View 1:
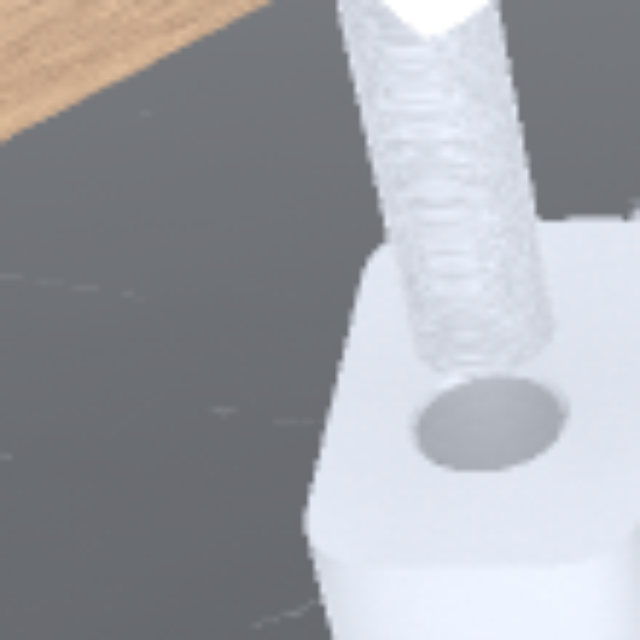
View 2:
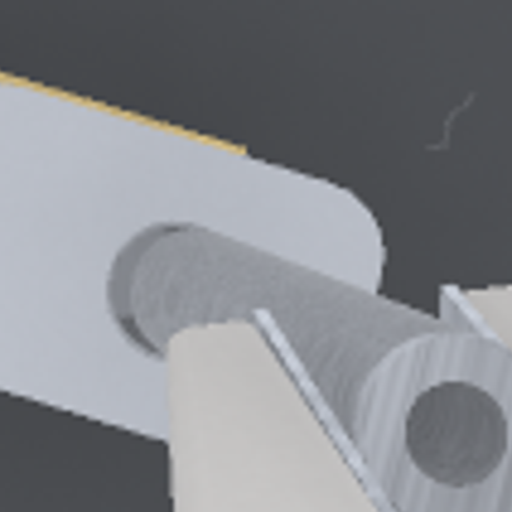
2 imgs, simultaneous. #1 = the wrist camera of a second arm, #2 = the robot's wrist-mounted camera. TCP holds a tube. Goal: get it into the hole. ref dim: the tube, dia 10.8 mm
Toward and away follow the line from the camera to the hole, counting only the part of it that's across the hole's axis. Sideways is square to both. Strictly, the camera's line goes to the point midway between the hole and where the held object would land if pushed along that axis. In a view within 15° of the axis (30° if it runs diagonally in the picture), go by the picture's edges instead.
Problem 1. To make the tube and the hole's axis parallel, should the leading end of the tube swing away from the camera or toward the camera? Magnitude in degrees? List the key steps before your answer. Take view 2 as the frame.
If it were straight, the tube would be seen about 18° from end-on
It's seen about 18° from end-on
Its back end leans 18 - 18 = 0°
Answer: 0 degrees
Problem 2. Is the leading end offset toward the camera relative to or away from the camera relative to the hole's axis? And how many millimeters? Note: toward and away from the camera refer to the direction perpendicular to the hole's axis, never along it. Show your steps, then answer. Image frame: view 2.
View 2: leading end at (196, 295), hole at (177, 292)
View 1: leading end at (483, 329), hole at (489, 418)
Let g be the gap along the axis, d the offset away from view 2's camera, and s the offset downward in view 2
s ≈ -0.5 mm
In view 2 it looks 1.5 mm out along the axis: 0.29 g + 0.96 d + 0.01 s = 1.5
In view 1 it looks 6.5 mm out along the axis: 0.76 g - 0.58 d + 0.28 s = 6.5
Solving: g = 8.1 mm, d = -0.9 mm
Answer: toward, 0.9 mm
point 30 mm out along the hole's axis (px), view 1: (422, 94)
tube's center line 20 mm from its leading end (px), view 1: (438, 110)
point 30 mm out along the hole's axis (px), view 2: (296, 357)
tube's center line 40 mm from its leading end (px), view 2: (390, 398)
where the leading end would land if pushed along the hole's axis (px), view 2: (170, 281)
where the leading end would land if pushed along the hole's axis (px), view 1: (499, 411)
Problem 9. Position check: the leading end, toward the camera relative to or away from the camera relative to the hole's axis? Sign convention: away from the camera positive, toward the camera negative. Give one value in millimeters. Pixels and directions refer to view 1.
0.6
